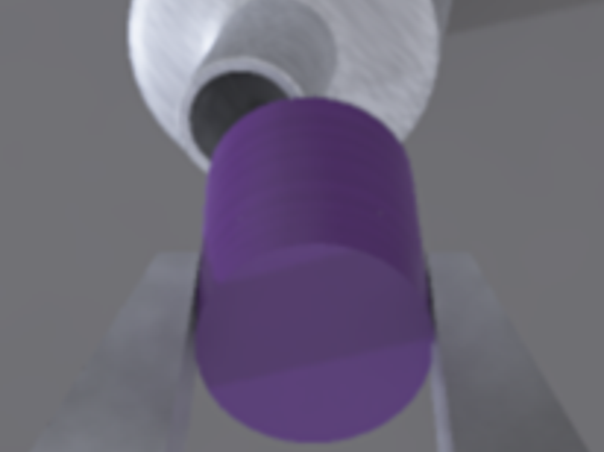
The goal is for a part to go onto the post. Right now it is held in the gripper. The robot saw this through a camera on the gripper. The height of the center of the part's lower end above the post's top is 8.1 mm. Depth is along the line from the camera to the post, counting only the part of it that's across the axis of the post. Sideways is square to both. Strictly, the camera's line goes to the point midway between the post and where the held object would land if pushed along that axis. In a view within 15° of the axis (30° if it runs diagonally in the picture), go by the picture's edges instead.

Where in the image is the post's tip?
(243, 122)

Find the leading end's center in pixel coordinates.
(310, 186)

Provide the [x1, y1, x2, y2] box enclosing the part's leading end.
[206, 94, 412, 273]

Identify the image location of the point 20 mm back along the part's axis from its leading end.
(314, 328)

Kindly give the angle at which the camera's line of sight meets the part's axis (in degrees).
31°

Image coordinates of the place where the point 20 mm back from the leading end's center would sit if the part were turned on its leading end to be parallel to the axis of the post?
(272, 292)

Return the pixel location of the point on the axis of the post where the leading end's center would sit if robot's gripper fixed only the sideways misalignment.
(226, 156)

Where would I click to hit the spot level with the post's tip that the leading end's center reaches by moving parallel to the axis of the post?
(322, 150)

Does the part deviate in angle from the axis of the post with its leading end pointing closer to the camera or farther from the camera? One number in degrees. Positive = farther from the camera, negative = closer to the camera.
-4

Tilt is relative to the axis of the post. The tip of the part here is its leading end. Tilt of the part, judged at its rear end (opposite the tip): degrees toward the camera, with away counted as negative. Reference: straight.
-4°

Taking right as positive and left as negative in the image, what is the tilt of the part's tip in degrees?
-11°

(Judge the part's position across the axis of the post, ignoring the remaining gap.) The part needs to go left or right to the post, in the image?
Left

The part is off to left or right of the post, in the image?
Right
